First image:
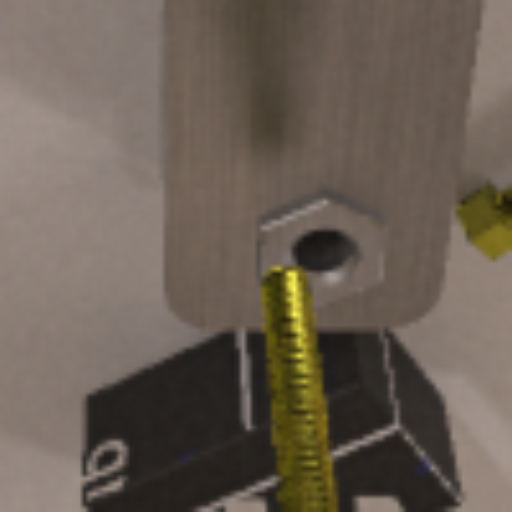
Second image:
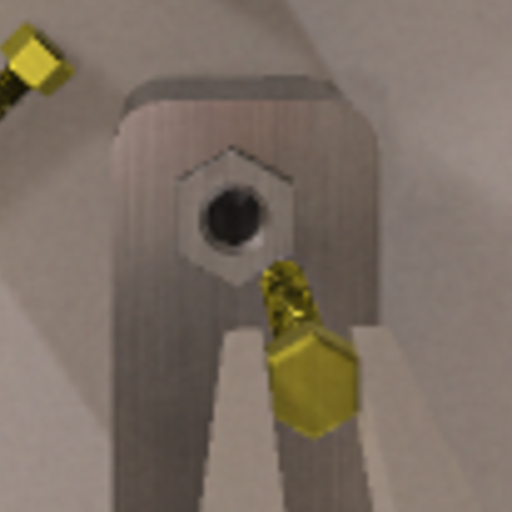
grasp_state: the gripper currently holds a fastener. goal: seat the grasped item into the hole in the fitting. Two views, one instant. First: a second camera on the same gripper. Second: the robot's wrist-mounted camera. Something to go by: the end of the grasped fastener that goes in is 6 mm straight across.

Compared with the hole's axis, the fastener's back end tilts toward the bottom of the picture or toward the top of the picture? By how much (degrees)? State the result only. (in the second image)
0°
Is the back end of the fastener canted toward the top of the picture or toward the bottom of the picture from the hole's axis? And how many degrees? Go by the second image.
0°
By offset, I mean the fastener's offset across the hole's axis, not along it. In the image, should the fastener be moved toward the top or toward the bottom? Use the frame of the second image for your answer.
Top
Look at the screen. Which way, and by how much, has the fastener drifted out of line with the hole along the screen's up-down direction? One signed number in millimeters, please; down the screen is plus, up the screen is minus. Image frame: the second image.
+6.0 mm
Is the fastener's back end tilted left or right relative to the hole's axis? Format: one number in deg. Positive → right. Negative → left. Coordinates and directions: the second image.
0
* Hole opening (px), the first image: (322, 257)
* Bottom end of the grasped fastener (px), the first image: (284, 281)
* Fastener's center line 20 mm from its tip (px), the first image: (298, 407)
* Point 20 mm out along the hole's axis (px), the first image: (337, 372)
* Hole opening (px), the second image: (234, 219)
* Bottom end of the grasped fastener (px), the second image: (283, 282)
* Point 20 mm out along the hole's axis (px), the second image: (241, 251)
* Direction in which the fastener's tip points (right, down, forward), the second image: [-0.03, -0.02, 1.00]
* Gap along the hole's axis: 10.8 mm
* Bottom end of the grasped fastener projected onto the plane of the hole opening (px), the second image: (277, 263)
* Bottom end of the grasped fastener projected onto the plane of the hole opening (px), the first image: (278, 222)
